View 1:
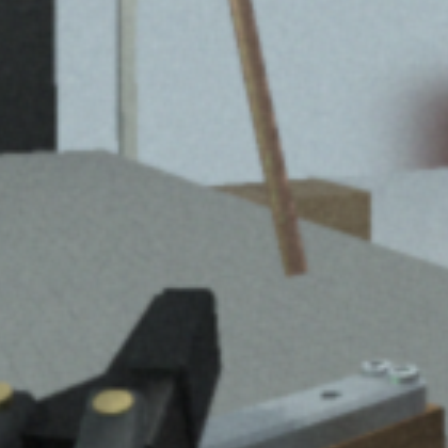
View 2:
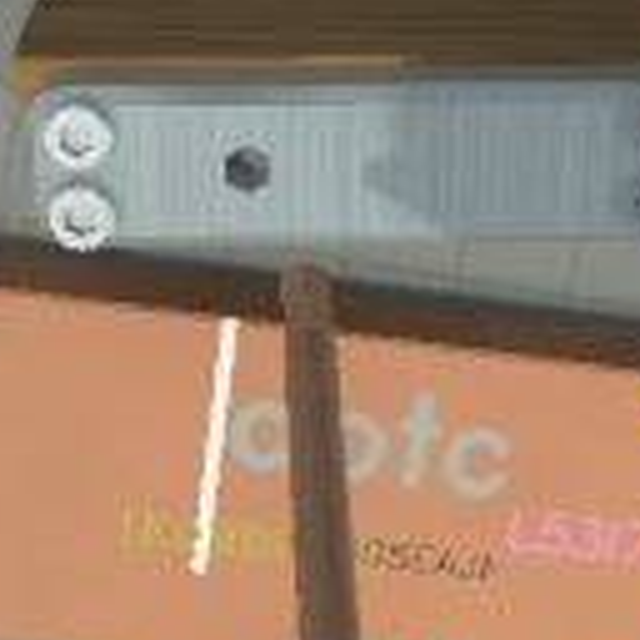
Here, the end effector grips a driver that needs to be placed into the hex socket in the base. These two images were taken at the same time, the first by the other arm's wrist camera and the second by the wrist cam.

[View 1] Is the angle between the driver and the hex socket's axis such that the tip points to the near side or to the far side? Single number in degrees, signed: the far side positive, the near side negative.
-8
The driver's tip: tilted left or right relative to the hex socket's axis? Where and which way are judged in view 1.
right
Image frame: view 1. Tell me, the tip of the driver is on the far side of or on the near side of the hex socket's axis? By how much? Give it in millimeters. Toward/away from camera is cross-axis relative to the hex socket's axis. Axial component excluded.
near side, 2.7 mm
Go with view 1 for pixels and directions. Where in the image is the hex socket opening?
(330, 395)
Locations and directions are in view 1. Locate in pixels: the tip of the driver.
(297, 274)
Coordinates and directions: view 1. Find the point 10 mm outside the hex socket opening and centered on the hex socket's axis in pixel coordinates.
(326, 345)
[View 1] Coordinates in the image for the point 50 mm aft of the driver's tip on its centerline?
(242, 15)
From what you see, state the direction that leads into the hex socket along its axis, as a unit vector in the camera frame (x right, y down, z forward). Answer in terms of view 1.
[0.07, 1.00, 0.00]
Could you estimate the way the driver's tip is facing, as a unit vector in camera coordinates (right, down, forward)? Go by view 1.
[0.22, 0.97, -0.11]
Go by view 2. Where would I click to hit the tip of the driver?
(305, 280)
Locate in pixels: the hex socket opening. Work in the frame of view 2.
(247, 169)
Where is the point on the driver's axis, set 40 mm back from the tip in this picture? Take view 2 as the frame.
(327, 598)
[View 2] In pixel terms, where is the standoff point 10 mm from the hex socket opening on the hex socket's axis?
(246, 210)
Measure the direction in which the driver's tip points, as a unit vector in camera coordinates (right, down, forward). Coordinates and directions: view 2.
[-0.03, -0.70, 0.72]
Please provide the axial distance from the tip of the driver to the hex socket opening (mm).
24.3 mm
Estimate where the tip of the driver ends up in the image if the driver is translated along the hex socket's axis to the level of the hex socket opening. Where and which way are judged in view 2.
(302, 175)
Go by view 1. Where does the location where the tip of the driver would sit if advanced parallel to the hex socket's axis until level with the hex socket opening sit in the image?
(308, 401)
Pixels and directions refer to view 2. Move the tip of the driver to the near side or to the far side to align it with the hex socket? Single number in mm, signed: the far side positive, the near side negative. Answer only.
-0.6
